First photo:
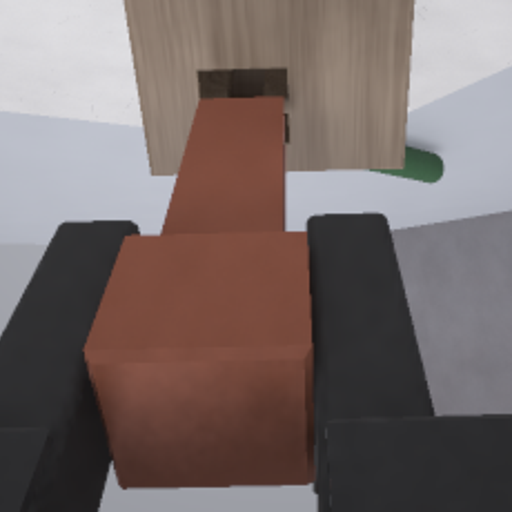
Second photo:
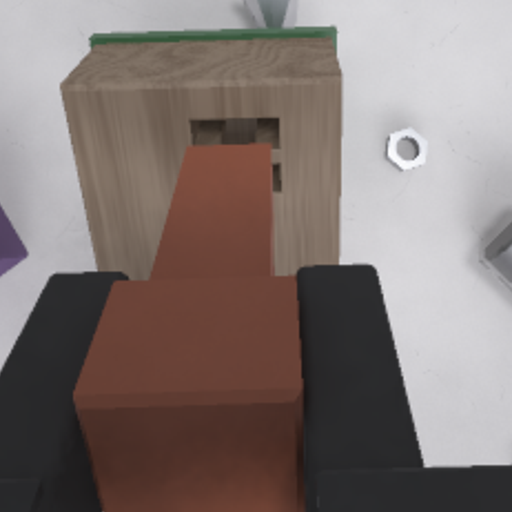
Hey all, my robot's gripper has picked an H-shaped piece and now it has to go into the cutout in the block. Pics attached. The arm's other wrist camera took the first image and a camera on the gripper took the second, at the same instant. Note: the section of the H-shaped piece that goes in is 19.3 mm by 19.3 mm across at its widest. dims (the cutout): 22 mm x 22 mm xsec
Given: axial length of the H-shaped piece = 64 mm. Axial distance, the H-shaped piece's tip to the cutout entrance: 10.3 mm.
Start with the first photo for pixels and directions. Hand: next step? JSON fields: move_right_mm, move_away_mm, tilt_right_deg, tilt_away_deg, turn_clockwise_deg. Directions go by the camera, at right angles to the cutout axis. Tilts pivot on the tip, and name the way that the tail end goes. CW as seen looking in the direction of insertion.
{"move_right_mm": -0.6, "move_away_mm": -0.3, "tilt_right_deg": 0, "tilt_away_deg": 0, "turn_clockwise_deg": 0}
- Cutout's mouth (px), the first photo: [244, 108]
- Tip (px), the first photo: [244, 133]
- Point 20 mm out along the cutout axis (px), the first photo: [238, 157]
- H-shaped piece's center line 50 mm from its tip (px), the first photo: [219, 326]
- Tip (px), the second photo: [231, 180]
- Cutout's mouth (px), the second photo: [236, 158]
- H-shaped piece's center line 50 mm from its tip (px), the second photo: [208, 371]
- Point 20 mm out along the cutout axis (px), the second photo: [230, 207]
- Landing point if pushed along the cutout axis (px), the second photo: [234, 157]
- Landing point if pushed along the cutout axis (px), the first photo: [246, 109]
